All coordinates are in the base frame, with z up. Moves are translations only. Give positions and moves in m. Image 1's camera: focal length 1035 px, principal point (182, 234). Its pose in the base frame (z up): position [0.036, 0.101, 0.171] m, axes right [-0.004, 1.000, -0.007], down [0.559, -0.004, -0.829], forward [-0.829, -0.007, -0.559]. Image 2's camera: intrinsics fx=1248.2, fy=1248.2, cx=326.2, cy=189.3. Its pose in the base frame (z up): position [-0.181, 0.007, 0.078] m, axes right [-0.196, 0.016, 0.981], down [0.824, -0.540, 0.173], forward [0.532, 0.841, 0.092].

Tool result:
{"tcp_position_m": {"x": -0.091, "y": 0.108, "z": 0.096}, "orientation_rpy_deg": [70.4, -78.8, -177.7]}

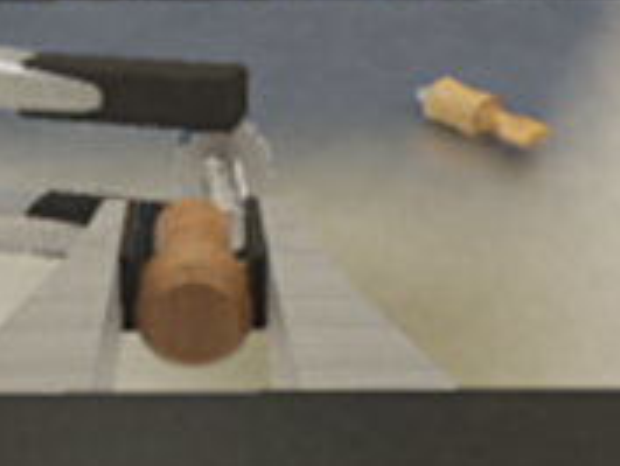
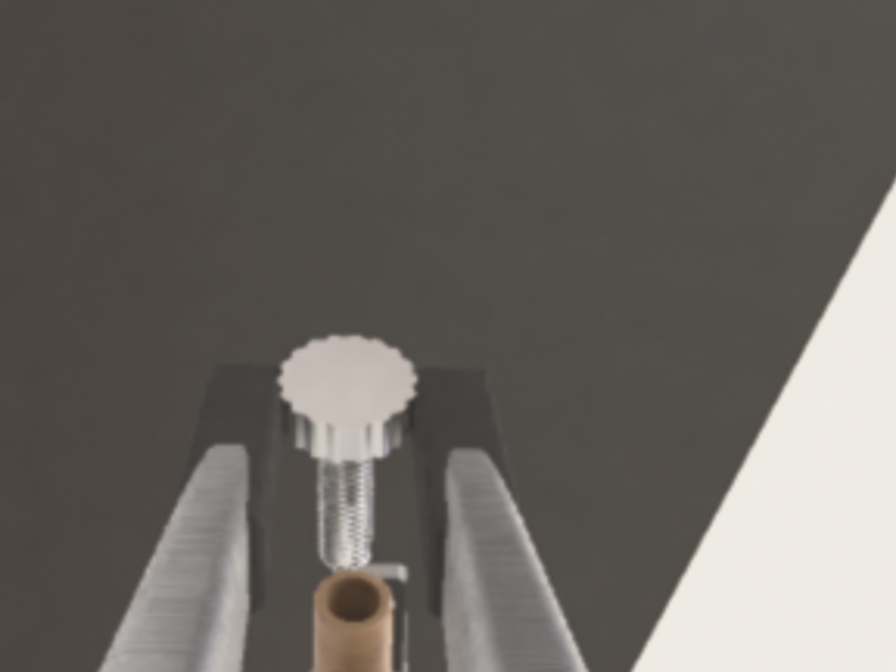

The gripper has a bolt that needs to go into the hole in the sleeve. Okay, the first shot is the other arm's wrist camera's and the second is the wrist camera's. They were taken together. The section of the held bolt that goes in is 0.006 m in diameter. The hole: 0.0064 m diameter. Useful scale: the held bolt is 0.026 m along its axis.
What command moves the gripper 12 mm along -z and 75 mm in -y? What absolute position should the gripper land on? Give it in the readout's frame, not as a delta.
{"x": -0.091, "y": 0.033, "z": 0.084}
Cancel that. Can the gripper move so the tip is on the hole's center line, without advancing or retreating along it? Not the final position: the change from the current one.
{"x": 0.000, "y": -0.004, "z": 0.001}
